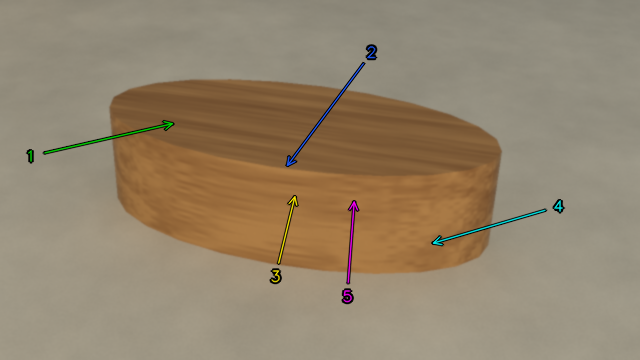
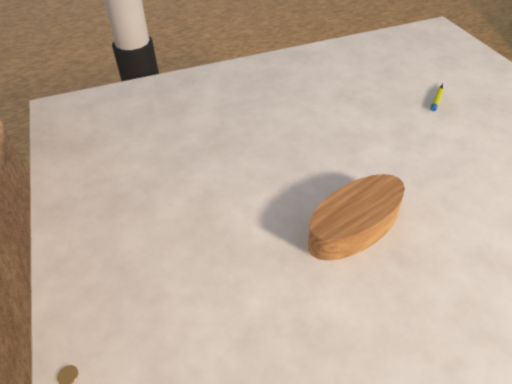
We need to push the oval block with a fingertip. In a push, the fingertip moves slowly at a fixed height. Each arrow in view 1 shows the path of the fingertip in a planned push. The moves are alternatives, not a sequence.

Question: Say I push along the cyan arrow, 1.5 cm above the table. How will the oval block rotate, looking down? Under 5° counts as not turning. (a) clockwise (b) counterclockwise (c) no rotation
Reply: a

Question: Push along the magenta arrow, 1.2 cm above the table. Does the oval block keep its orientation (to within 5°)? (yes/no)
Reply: no

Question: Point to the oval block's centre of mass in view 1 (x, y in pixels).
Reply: (298, 170)
